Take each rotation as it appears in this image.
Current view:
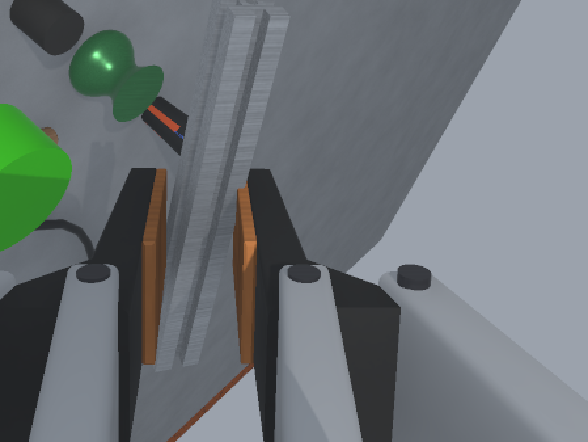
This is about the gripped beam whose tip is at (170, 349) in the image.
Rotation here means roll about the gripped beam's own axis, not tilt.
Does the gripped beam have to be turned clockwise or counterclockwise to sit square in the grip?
clockwise
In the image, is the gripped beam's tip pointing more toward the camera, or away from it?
away
